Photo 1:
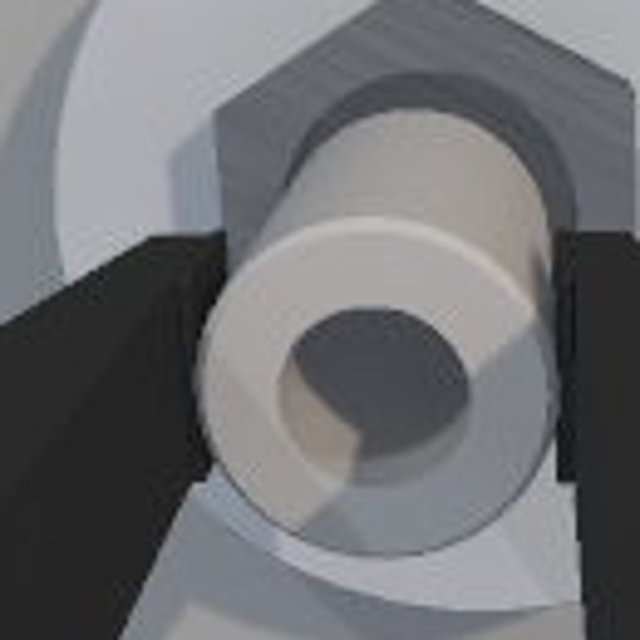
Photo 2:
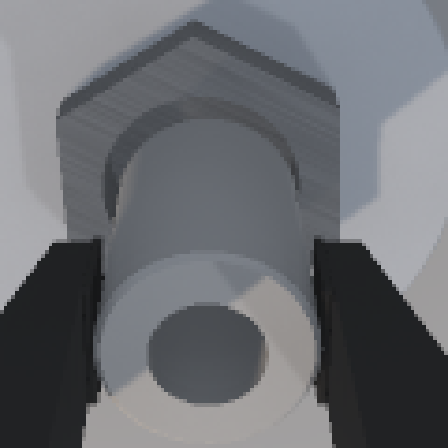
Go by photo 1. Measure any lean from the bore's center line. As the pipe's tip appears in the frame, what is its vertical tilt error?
Tip tilted up

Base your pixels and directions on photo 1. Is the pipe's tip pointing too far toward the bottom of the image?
No

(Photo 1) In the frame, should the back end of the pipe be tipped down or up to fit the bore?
up

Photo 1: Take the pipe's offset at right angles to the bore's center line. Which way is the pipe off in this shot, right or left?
It's off to the left.

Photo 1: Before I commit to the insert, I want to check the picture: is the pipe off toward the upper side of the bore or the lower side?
It's off toward the lower side in the picture.

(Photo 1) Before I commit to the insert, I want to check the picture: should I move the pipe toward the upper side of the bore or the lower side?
Move it toward the upper side in the picture.
